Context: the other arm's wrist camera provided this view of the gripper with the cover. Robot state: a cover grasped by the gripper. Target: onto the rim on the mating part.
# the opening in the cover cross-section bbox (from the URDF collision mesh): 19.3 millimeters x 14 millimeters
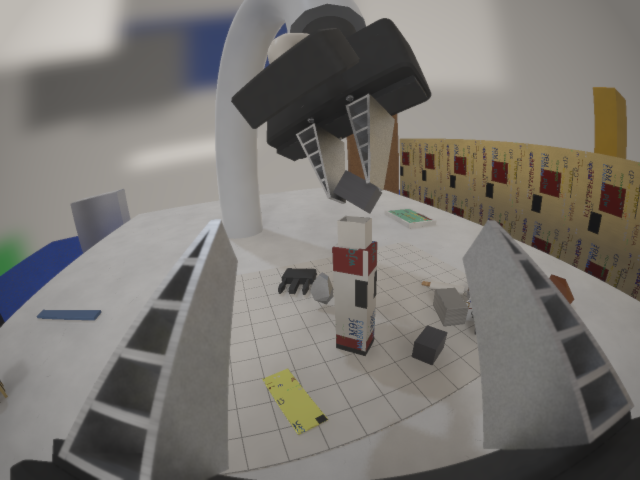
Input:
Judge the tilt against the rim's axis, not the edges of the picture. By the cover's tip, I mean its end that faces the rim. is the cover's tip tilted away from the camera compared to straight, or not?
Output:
no

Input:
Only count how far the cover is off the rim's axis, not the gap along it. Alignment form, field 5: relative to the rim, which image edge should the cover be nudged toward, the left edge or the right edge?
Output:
Right edge

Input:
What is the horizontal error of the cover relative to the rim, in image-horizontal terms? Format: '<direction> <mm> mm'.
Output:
left 1.5 mm

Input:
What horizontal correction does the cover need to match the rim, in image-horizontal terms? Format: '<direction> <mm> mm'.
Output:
right 1.5 mm

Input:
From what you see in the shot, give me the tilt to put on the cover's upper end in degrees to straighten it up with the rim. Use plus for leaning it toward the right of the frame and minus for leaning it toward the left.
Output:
-31.8°

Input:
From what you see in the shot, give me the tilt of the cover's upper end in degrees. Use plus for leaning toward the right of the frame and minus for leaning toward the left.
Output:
31.8°
